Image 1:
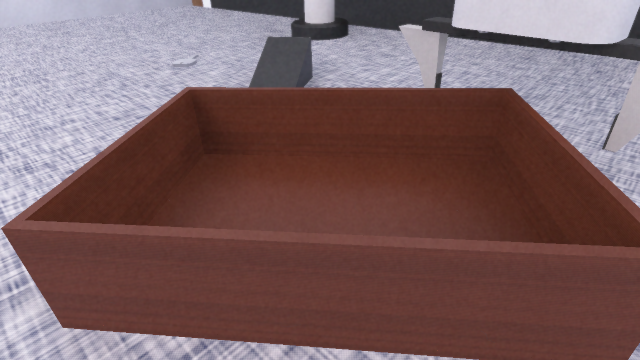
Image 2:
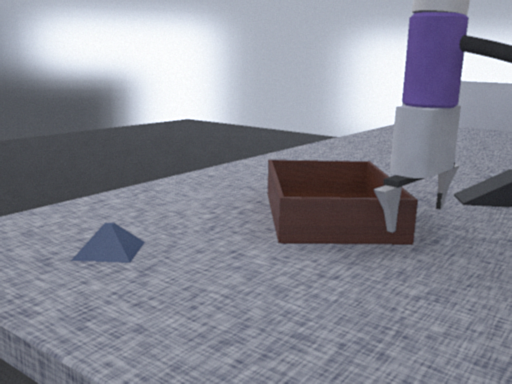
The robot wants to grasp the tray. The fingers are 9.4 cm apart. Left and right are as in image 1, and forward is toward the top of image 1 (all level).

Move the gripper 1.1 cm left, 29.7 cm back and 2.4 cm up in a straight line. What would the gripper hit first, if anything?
The tray
